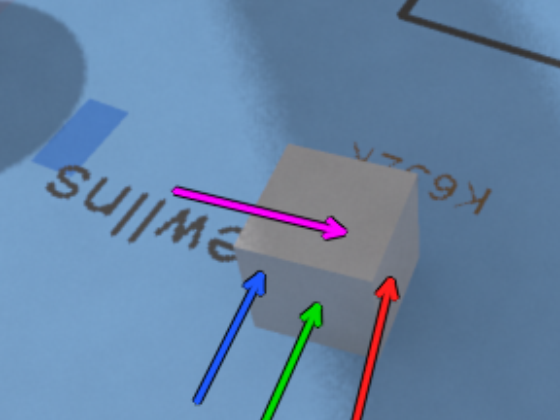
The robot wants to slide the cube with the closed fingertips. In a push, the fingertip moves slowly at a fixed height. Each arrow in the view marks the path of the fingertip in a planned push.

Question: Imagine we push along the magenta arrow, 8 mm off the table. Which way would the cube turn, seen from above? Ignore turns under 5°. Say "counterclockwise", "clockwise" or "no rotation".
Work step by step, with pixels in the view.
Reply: The push goes from (176, 191) to (342, 231).
In the view, it goes mostly right.
The center of mass is at (333, 252). Projected to the push's height, it's at (336, 273).
The push's line passes above the center of mass.
Pushing right, above the center of mass, turns it clockwise.
Answer: clockwise
